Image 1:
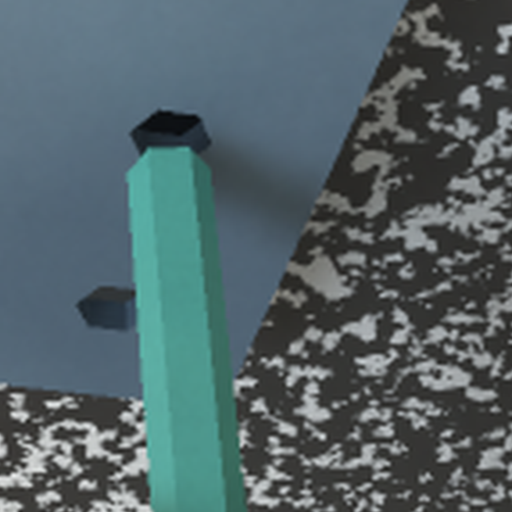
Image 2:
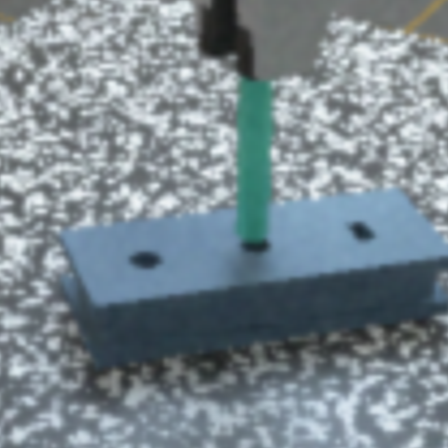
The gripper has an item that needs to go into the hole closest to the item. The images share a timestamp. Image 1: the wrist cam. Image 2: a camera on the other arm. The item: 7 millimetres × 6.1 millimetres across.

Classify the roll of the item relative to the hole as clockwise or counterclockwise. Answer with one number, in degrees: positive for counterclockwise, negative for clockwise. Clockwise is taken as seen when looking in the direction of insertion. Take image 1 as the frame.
13

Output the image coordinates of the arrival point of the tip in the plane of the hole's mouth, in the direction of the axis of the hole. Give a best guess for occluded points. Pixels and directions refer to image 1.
(168, 145)

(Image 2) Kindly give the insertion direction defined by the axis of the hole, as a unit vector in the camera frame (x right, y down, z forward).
[-0.03, 0.82, 0.57]

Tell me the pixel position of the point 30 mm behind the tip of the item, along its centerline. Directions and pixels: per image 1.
(196, 481)

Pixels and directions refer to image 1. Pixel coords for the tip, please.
(168, 171)

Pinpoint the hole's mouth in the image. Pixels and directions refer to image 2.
(255, 245)

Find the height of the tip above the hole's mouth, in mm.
3.0 mm

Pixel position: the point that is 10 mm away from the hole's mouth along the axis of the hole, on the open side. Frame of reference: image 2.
(258, 203)

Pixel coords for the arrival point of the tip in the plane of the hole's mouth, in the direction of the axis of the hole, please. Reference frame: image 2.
(251, 246)

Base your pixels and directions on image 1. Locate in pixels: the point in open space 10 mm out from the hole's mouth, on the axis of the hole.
(173, 225)

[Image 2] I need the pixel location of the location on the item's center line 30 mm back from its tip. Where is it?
(255, 106)

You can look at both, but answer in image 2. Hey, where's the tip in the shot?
(252, 233)

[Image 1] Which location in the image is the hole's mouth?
(170, 138)

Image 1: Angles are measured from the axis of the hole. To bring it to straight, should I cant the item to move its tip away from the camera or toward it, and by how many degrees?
Tip away from the camera, 4°

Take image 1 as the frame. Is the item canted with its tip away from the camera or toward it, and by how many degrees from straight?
Tip toward the camera, 4°

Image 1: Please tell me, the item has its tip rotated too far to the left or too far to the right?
Too far to the left.

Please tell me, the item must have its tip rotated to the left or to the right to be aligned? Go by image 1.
To the right.
